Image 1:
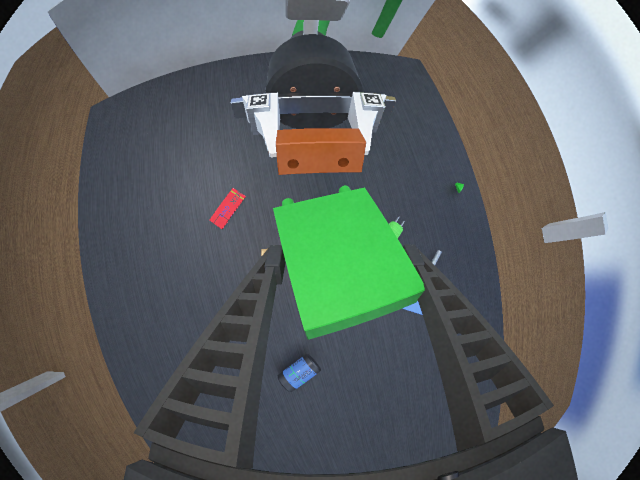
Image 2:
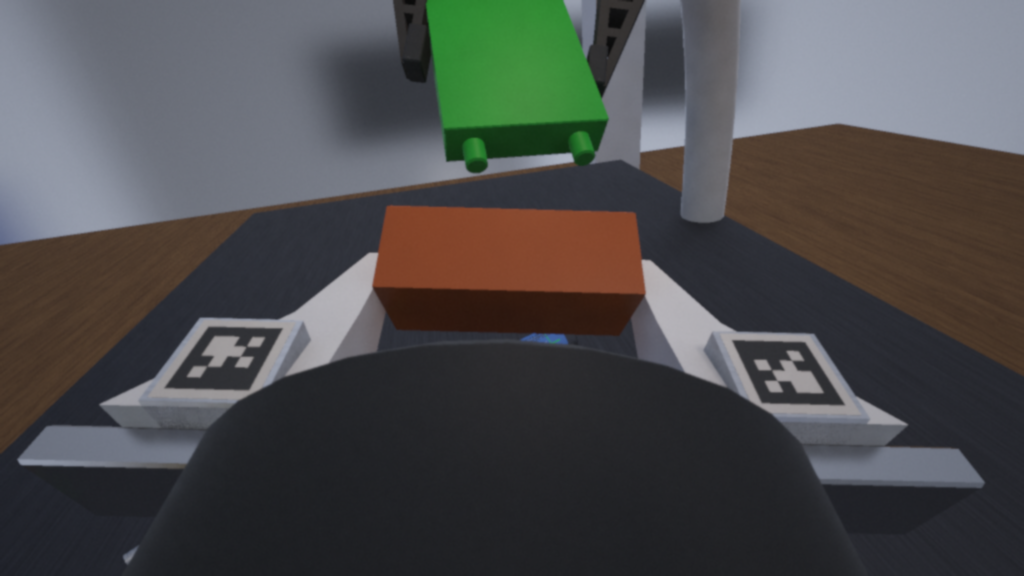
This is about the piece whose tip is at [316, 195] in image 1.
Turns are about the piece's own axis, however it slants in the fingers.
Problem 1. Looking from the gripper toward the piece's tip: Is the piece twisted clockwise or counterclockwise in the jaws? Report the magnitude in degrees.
counterclockwise, 2 deg
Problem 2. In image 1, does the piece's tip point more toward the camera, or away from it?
away
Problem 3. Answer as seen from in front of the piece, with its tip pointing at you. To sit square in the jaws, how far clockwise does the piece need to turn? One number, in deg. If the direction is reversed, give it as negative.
-2
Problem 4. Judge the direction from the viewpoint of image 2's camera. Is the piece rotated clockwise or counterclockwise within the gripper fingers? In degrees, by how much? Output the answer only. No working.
clockwise, 2 deg
